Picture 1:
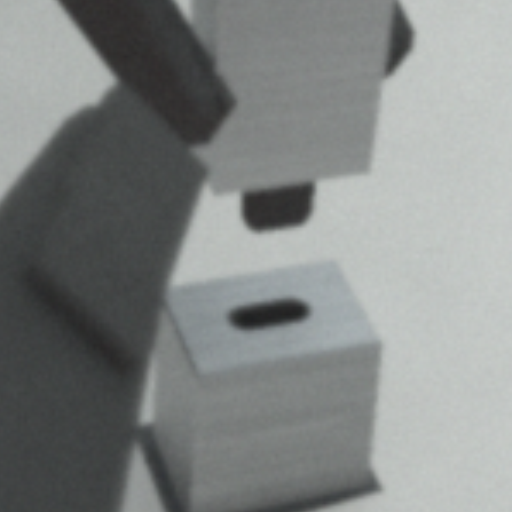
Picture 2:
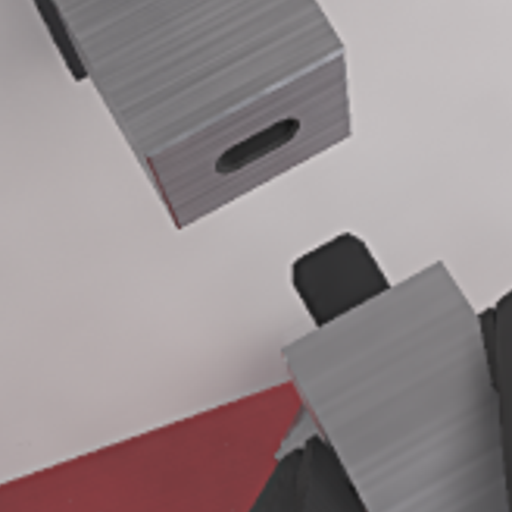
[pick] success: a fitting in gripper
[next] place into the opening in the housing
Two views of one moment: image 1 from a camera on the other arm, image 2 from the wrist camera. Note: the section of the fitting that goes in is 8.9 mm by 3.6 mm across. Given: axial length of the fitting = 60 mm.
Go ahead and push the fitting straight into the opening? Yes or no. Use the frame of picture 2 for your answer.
Yes. It's lined up and straight, so slide it straight in.
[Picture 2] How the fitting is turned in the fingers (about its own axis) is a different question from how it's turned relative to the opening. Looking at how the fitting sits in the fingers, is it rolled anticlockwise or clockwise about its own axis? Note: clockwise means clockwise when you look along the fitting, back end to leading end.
clockwise
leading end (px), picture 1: (276, 222)
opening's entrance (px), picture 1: (269, 314)
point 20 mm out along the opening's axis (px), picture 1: (278, 179)
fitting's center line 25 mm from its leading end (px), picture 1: (288, 43)
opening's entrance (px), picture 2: (257, 146)
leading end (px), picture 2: (321, 251)
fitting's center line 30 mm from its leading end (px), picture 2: (464, 490)
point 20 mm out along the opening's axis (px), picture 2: (349, 299)
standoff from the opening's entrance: 14 mm
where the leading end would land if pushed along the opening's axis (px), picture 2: (258, 146)
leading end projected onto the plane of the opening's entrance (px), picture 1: (270, 314)
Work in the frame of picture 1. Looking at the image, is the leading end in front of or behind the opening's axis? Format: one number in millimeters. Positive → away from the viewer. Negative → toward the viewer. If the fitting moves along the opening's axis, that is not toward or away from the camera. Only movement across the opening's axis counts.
0
